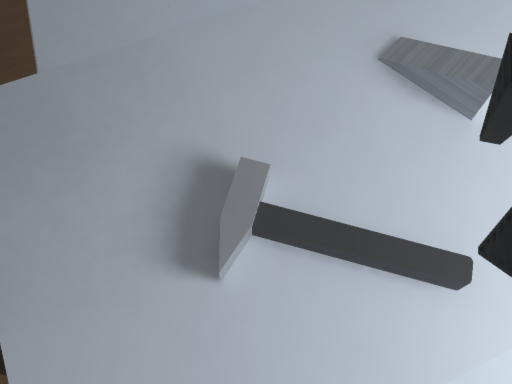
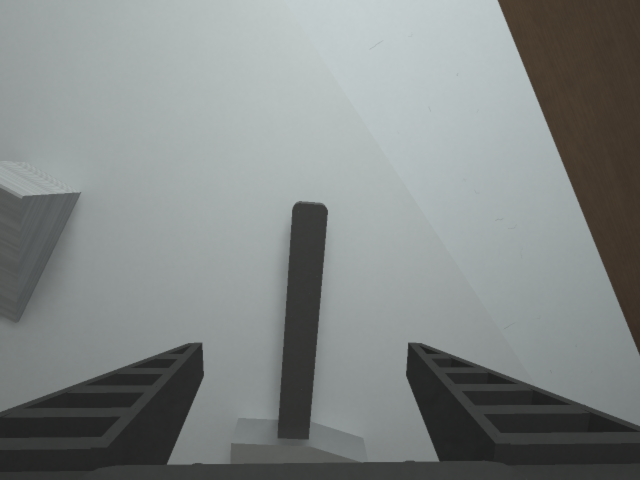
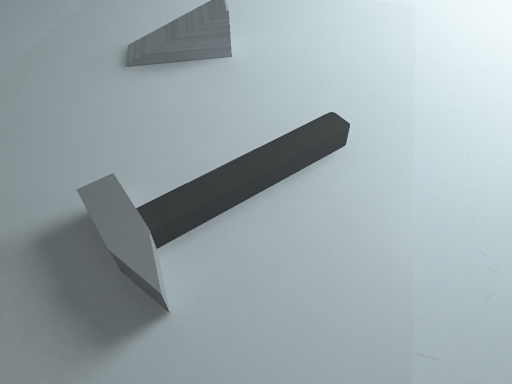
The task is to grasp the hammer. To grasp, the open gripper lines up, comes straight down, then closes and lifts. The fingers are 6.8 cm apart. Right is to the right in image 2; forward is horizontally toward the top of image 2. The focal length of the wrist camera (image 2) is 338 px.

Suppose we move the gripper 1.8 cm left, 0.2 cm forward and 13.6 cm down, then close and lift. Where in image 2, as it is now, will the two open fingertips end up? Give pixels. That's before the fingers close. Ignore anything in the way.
[235, 257] and [329, 258]

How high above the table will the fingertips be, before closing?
0.6 cm

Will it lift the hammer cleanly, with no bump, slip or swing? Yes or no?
No

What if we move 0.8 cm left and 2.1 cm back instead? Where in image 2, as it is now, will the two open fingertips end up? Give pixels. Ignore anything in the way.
[183, 417] and [381, 416]

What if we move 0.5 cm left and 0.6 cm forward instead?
[186, 343] and [393, 343]

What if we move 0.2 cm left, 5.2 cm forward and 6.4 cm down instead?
[231, 192] and [370, 194]

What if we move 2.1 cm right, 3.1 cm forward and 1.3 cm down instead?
[268, 257] and [457, 258]
